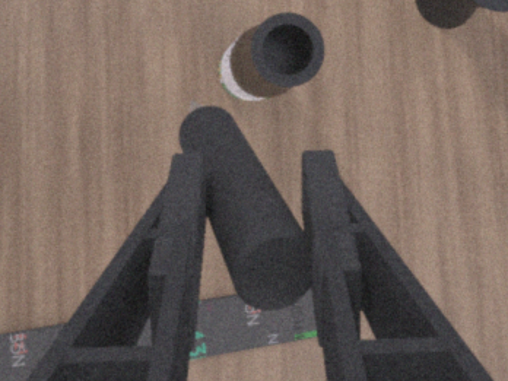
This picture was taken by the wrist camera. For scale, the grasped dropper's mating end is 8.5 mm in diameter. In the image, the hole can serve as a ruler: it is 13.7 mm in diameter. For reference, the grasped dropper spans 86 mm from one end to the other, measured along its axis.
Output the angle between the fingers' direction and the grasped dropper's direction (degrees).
13
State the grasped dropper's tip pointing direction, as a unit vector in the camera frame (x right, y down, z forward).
[-0.25, -0.16, 0.96]
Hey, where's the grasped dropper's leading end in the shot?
[192, 103]
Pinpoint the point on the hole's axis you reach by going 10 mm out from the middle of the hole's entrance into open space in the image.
[293, 46]
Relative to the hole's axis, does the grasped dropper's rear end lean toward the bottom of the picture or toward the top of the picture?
Down
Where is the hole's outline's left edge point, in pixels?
[262, 49]
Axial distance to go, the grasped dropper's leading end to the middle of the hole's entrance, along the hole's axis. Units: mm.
Can't tell exactly when looking along the axis: probably 0 to 15 mm. A look from the side would help.
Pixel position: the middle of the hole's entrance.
[288, 49]
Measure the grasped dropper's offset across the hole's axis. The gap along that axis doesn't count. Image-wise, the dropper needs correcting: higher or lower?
Higher
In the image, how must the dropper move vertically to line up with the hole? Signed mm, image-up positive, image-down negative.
+14.1 mm
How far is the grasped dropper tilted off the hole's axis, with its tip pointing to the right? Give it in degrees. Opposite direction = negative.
-7
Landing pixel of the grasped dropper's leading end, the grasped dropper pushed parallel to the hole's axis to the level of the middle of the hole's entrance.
[192, 103]
